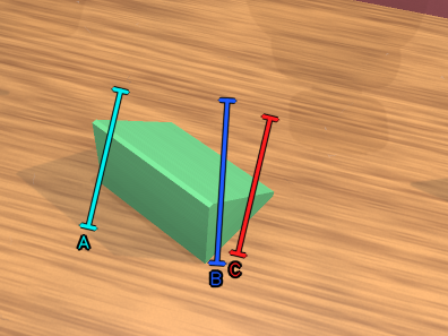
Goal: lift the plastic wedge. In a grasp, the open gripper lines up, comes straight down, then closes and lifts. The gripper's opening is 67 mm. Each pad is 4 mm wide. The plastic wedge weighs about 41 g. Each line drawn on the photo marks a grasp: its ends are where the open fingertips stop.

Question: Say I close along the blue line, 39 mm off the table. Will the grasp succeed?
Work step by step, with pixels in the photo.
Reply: Open fingertips: (216, 263) and (227, 100)
Way in: clear.
Between the pads: nothing. They close 3 mm short of it.
Answer: No.
